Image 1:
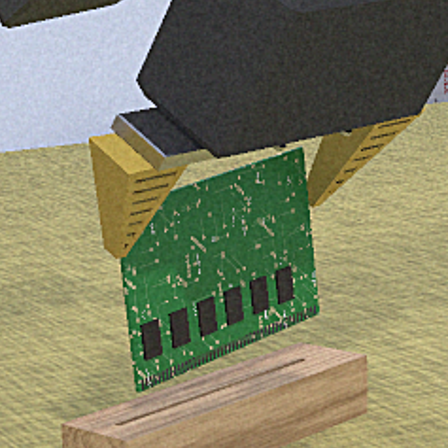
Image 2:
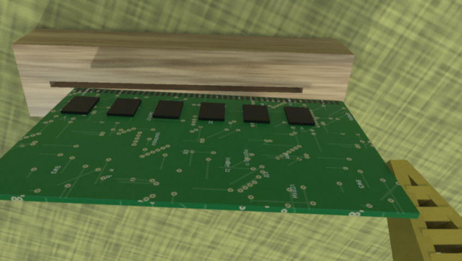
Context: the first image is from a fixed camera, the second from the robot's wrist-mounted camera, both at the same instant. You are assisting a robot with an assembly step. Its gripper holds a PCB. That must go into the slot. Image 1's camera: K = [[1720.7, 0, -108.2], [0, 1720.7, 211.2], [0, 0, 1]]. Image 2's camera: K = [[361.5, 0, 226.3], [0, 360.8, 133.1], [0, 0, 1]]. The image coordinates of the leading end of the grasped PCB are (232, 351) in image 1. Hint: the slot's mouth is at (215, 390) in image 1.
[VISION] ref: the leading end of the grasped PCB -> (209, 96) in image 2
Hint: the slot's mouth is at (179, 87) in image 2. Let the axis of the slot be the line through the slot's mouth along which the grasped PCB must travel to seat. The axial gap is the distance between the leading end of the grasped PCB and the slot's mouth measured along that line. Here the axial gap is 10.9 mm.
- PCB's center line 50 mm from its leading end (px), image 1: (216, 209)
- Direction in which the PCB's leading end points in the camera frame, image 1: [0.14, 0.97, 0.19]
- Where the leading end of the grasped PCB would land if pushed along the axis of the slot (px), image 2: (209, 84)
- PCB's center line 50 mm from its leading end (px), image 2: (198, 175)
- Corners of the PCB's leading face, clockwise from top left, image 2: (82, 87), (335, 100), (334, 104), (82, 91)
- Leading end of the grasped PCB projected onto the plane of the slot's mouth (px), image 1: (233, 382)
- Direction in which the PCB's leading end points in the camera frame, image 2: [0.01, -0.47, 0.88]
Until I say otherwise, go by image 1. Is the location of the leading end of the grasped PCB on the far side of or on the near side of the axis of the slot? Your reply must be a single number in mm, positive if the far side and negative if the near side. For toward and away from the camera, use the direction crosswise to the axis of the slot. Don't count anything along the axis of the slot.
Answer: +9.8
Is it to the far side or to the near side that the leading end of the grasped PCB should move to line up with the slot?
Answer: Near side
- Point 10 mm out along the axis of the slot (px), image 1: (214, 362)
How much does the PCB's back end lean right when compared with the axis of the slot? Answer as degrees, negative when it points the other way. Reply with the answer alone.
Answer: -4
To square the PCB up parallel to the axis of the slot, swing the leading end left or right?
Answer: Left
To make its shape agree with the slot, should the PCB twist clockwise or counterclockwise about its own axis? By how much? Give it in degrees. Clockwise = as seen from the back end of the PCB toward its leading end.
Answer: 0°
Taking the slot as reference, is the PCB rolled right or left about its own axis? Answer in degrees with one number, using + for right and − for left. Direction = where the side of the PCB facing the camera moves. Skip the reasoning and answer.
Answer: 0
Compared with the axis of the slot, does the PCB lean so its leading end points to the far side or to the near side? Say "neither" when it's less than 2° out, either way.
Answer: neither
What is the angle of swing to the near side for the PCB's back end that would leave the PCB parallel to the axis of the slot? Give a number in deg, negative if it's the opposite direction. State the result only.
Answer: -2
